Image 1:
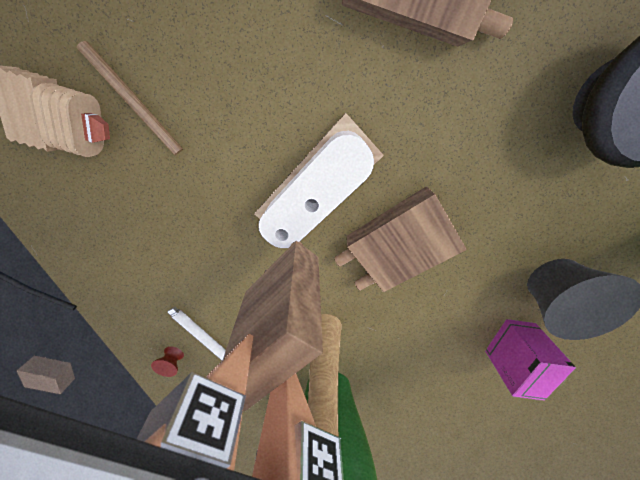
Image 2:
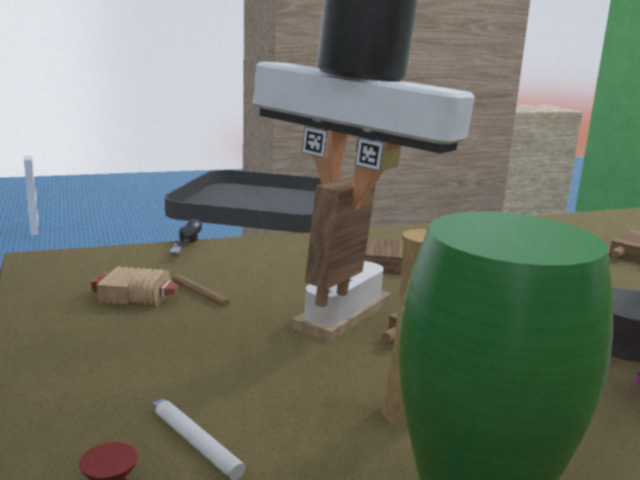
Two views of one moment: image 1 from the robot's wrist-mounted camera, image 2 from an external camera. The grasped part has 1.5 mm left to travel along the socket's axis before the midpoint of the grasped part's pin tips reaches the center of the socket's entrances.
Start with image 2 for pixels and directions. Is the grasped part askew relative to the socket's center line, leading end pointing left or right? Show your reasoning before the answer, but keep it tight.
Leading end at [331, 299]
50 mm back along its center line: [341, 226]
If it were straight, that would be at [335, 226]
The difference has a component of 6.1 px right
At about 1.58 px/mm, that's 6.1 / 1.58 = 3.9 mm
Its rear end leans asin(3.9 / 50) = 4° that way, so its leading end points left
=> left
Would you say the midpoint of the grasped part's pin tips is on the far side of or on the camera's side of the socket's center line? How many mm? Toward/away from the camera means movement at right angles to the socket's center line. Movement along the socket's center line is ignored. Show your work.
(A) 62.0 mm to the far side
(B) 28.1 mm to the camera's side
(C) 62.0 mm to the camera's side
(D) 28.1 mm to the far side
Image 2: leading end at [331, 299], socket at [337, 285]
Image 1: leading end at [283, 260], socket at [296, 220]
Let g be the gap along the axis, d the offset away from image 2's camera, and s the offset to the right in image 2
s ≈ -3.2 mm
In image 2 it looks -9.1 mm out along the axis: 0.93 g + 0.37 d = -9.1
In image 1 it looks 26.2 mm out along the axis: 0.43 g - 0.9 d - 0.09 s = 26.2
Solving: g = 1.4 mm, d = -28.1 mm
=> B
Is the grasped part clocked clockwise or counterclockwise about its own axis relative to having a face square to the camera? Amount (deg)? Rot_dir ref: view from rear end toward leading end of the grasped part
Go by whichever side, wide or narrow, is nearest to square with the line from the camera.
28° clockwise
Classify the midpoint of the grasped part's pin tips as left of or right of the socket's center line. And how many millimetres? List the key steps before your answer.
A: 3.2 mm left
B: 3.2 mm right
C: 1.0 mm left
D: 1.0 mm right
Leading end at [331, 299], socket at [337, 285]
Gap along the axis ≈ 1.5 mm
Pushed straight in, it lands at [331, 301]
Its miss has a component of 4.8 px left
Scale that way ≈ 1.48 px/mm
Offset = 4.8 / 1.48 = 3.2 mm
=> A
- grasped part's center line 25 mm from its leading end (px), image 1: [279, 285]
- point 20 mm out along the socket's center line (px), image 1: [291, 236]
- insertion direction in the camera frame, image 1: [0.05, -0.48, 0.88]
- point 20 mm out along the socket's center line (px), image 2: [338, 258]
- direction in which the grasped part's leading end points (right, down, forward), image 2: [-0.12, 0.95, 0.30]
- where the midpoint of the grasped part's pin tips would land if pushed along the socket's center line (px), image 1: [283, 258]
